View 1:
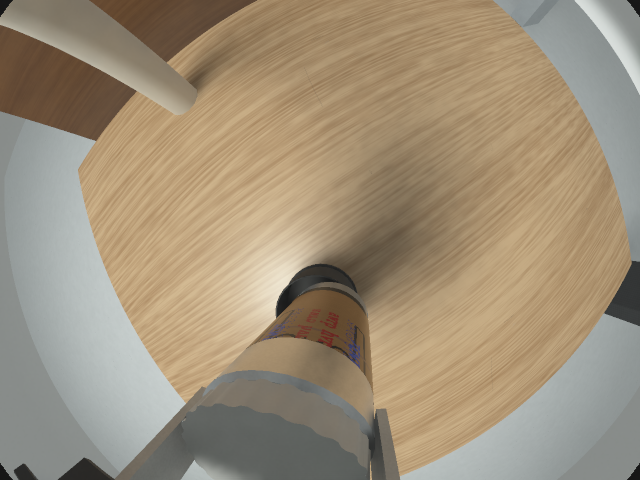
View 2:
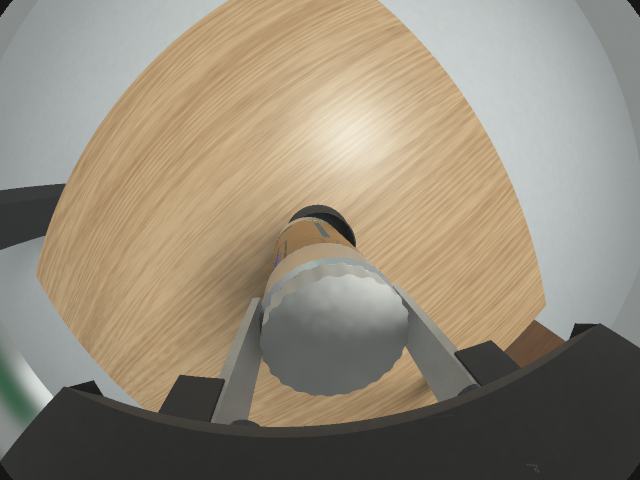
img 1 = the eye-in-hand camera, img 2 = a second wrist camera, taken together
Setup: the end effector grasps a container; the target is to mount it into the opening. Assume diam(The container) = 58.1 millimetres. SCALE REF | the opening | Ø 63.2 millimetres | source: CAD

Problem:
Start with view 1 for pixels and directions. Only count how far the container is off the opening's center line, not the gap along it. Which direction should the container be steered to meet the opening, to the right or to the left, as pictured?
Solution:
It should be steered to the left.
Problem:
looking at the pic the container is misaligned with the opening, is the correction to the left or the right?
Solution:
to the left
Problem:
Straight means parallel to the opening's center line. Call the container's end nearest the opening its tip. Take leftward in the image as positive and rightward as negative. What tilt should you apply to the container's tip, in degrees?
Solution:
3.8°
